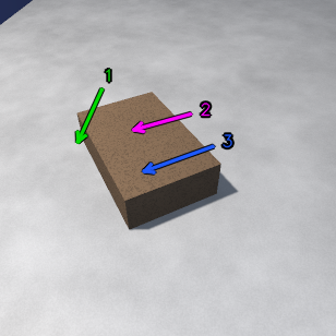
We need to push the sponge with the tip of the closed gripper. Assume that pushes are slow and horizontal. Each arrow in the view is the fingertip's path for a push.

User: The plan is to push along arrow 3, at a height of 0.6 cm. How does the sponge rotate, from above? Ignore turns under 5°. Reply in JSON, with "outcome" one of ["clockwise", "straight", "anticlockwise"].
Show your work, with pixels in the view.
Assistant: The push goes from [213, 146] to [144, 171].
In the view, it goes mostly left.
The center of mass is at [142, 150]. Projected to the push's height, it's at [142, 157].
The push's line passes below the center of mass.
Pushing left, below the center of mass, turns it clockwise.
Answer: {"outcome": "clockwise"}
